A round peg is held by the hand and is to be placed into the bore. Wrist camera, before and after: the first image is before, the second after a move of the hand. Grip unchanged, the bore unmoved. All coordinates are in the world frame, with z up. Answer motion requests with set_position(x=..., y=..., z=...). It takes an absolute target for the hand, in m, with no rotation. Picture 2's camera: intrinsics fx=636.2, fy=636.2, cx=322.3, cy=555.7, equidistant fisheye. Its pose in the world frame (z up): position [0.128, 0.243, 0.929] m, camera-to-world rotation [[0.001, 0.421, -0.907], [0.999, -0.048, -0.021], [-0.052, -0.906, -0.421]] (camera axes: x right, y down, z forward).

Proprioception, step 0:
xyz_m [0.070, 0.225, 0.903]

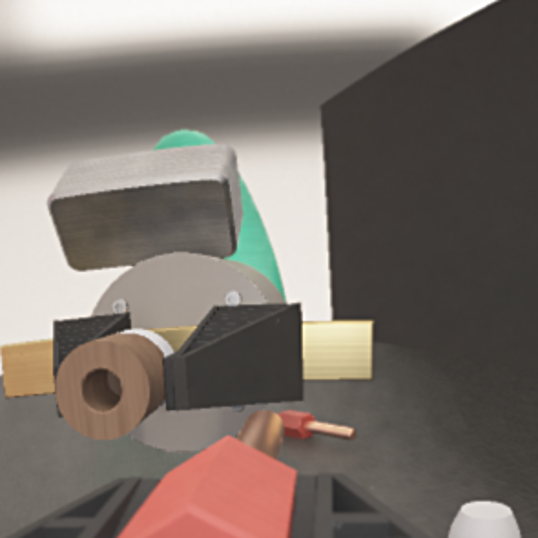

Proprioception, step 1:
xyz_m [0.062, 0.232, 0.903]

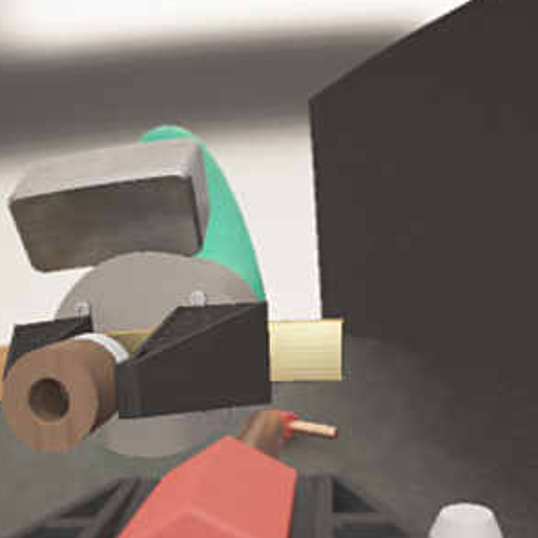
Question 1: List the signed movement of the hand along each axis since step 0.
[-0.008, 0.007, 0.000]
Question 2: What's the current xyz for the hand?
[0.062, 0.232, 0.903]
